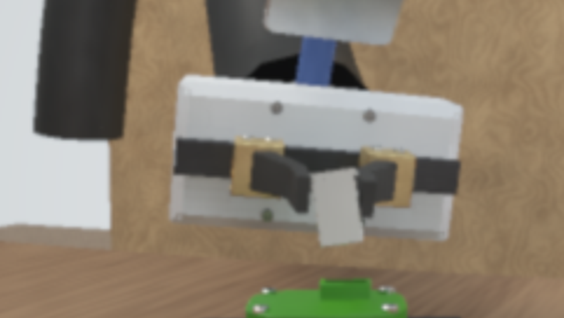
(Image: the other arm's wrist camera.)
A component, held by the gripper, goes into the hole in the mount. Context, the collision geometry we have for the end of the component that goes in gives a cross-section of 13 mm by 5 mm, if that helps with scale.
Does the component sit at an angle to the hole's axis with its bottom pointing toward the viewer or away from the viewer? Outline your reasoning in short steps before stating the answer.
If it were straight, the component would be seen about 82° from end-on
It's seen about 89° from end-on
Its top leans 89 - 82 = 7° away from the viewer, so its bottom points toward the viewer
Answer: Toward

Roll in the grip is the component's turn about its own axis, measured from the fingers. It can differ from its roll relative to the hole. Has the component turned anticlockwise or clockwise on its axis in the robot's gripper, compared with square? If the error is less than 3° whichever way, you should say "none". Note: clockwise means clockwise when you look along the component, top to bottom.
Clockwise

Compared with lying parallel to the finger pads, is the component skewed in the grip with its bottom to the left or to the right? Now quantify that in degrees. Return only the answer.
Right, 12°

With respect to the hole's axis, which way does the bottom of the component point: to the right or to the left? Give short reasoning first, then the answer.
Bottom at [342, 244]
20 mm back along its center line: [333, 179]
If it were straight, that would be at [342, 178]
The difference has a component of 9.2 px to the left
At about 3.3 px/mm, that's 9.2 / 3.3 = 2.8 mm
Its top leans asin(2.8 / 20) = 8° that way, so its bottom points to the right
Answer: Right

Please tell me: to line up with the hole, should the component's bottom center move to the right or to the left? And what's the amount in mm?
Right, 0.7 mm

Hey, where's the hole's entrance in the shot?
[345, 280]

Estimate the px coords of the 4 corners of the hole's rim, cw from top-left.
[324, 279], [366, 279], [366, 282], [323, 282]

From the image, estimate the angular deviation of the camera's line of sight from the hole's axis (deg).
79°

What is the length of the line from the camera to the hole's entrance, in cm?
27.2 cm

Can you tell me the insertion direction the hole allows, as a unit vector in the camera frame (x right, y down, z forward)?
[-0.01, 0.99, 0.10]

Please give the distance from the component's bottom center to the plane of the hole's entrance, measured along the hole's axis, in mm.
12.2 mm

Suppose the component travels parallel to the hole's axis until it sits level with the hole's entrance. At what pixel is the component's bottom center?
[343, 284]
